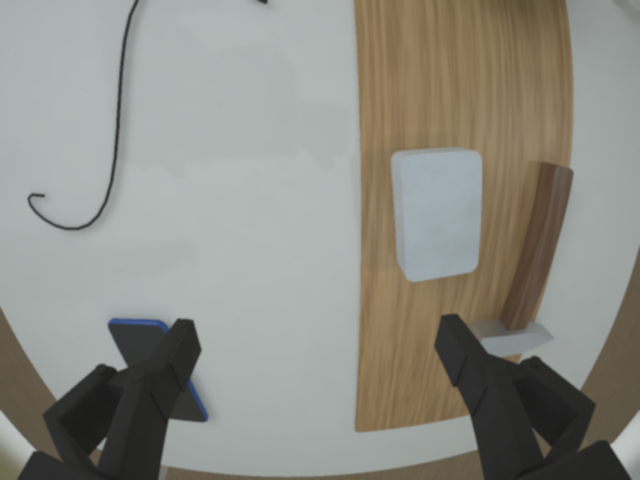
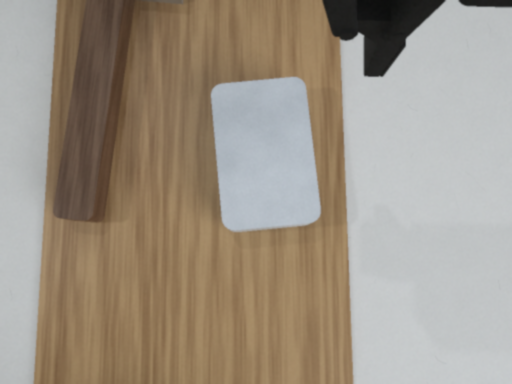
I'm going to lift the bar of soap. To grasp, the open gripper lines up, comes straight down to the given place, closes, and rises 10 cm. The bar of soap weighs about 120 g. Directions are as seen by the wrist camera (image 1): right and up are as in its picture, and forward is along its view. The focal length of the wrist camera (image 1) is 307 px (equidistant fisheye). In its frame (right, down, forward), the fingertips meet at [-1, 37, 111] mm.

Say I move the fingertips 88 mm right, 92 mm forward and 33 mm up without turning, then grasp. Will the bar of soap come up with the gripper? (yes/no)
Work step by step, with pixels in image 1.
Open fingertips: [380, 246] and [499, 243]
Their height above the table: 31 mm
Way in: clear.
Between the pads: nothing. They close 4 mm short of it.
Answer: no

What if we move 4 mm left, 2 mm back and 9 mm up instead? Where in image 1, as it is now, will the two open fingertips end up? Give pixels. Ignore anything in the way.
[186, 314] and [431, 311]

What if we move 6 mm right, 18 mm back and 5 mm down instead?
[196, 364] and [468, 355]

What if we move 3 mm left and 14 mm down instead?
[195, 366] and [428, 363]

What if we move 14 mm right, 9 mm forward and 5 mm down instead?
[237, 342] and [457, 333]

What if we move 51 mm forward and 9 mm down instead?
[233, 323] and [402, 320]

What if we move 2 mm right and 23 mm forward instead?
[220, 321] and [423, 317]

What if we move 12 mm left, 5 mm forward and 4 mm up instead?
[174, 320] and [404, 320]

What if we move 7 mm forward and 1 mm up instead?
[203, 329] and [431, 325]
